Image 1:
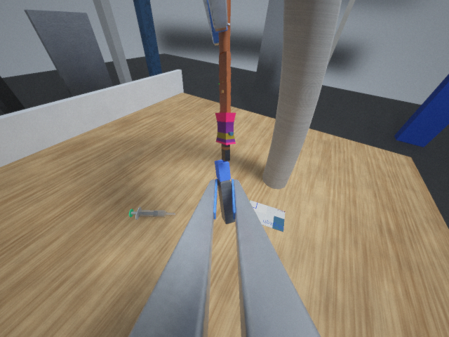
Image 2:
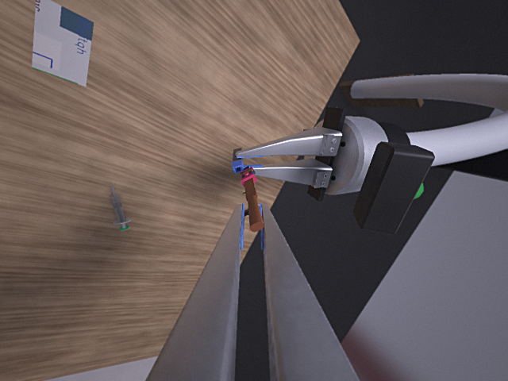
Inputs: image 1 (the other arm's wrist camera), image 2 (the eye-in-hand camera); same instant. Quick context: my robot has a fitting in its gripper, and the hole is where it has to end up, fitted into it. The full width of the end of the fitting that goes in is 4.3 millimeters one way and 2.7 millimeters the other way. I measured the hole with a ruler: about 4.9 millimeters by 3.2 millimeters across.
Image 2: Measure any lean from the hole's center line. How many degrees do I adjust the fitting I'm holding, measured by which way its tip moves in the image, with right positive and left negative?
2°
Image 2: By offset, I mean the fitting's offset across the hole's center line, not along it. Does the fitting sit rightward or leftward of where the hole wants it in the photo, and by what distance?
Rightward, 6.8 mm
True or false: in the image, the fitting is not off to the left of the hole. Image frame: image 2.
True
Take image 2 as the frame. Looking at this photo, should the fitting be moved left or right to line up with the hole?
It should be moved left.
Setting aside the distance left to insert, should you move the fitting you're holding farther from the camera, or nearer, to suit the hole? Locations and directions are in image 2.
Farther
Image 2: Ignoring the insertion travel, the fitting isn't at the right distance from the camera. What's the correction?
Move it farther from the camera.
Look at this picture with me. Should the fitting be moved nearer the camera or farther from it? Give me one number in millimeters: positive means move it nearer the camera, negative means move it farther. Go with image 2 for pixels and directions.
-2.0 mm
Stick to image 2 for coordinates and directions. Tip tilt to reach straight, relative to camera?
5° toward the camera.
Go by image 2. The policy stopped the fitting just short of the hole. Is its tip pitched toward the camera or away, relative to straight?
Its tip is pitched away from the camera.
